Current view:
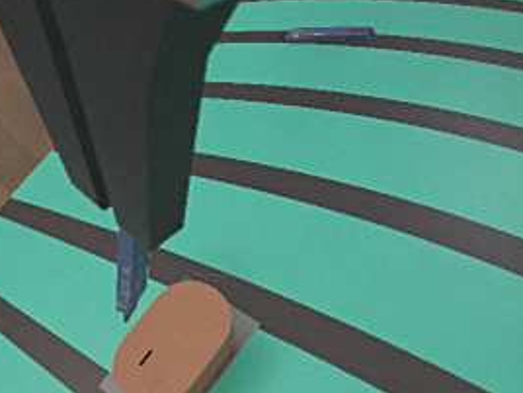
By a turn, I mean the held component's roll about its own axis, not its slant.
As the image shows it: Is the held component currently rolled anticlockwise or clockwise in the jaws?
anticlockwise

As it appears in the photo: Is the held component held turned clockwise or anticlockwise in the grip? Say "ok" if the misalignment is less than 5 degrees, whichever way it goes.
anticlockwise

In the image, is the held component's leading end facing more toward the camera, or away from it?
away

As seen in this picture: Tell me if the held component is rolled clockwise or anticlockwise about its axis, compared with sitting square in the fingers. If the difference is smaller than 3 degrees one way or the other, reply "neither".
anticlockwise
